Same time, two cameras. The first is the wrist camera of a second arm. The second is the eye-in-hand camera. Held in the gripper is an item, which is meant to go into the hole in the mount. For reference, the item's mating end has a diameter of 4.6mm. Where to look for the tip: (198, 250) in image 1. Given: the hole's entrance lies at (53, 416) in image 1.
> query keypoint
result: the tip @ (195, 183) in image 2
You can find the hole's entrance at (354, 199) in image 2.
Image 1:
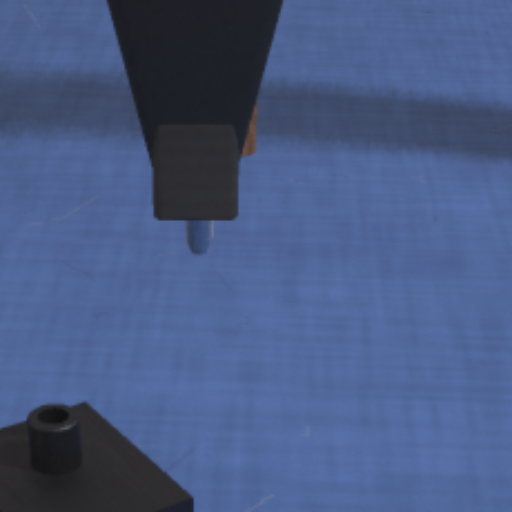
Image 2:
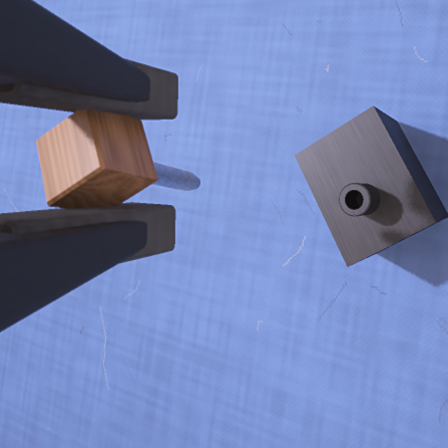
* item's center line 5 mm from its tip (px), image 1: (198, 225)
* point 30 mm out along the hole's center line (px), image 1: (42, 272)
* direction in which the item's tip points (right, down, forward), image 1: [-0.04, 0.73, 0.68]
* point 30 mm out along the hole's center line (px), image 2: (308, 201)
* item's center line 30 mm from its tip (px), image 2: (76, 155)
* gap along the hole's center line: 35.3 mm
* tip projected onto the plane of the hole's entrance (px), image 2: (273, 185)
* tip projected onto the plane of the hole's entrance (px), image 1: (199, 421)
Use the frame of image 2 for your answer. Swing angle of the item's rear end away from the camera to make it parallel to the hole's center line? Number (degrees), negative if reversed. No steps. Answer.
0
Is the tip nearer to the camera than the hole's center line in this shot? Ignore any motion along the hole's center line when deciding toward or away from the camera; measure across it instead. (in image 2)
no
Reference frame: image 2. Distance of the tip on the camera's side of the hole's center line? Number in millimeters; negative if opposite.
-27.4
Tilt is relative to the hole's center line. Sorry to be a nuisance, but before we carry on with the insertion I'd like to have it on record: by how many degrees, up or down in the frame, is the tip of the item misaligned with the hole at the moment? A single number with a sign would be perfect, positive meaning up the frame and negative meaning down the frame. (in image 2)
-8°
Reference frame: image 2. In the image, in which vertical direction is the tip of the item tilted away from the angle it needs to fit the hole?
Down
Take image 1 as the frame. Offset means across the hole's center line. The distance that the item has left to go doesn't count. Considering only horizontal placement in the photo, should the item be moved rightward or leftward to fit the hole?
It should be moved leftward.
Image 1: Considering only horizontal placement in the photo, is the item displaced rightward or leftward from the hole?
It's displaced rightward.
